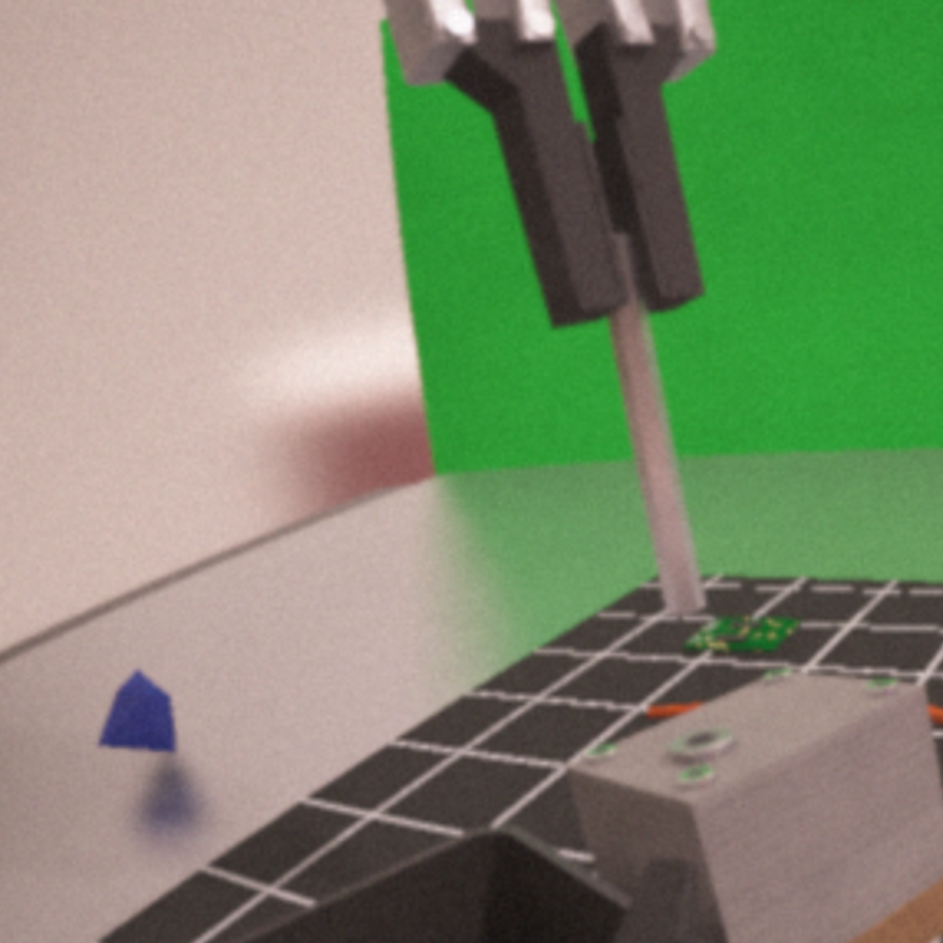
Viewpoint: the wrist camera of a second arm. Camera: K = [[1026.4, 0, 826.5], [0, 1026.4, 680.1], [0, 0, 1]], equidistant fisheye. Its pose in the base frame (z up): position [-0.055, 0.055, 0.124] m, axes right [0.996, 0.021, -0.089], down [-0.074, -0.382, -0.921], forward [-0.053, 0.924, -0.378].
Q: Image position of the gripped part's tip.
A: (687, 610)

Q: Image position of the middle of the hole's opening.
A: (700, 739)

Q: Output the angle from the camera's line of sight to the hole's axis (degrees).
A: 73

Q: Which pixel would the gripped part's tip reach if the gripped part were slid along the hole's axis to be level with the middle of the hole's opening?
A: (713, 721)

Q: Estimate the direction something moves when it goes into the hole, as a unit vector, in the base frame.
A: [0.11, -0.10, -0.99]

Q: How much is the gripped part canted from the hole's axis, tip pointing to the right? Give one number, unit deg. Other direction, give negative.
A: -1

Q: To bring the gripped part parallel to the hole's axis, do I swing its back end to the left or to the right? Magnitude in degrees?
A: 1 degree left

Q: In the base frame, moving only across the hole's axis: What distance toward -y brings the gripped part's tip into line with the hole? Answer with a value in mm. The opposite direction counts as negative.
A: 8.9

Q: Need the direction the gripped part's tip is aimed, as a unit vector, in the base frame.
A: [0.09, -0.08, -0.99]

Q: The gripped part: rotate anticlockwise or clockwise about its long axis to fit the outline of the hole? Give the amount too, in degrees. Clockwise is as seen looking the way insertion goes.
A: Unclear from this view: somewhere between 19 degrees clockwise and 20 degrees anticlockwise. I'd look again from closer, or from another side.

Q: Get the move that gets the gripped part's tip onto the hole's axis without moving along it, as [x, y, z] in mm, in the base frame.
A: [-1.1, -8.9, 0.8]

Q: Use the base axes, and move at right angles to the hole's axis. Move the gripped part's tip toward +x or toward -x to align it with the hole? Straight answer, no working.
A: -x

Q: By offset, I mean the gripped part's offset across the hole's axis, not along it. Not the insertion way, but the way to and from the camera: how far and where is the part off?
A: 8.5 mm too far from the camera

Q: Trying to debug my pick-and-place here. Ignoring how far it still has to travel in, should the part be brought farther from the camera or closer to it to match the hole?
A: Closer
